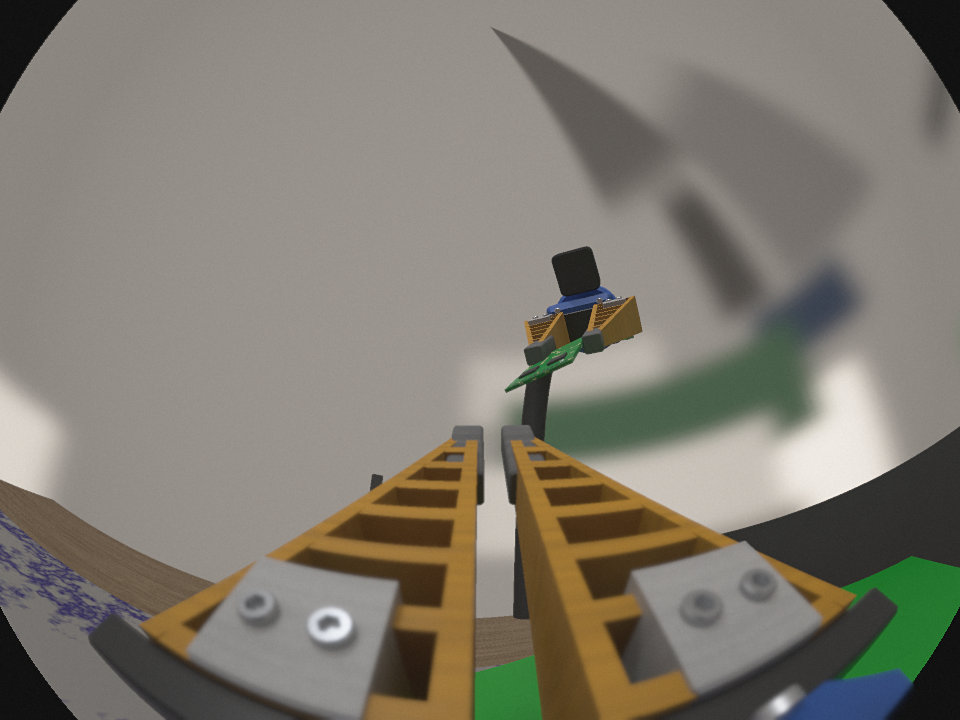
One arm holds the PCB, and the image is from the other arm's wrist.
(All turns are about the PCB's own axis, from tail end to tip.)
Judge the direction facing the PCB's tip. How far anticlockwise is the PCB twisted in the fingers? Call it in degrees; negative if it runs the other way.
14
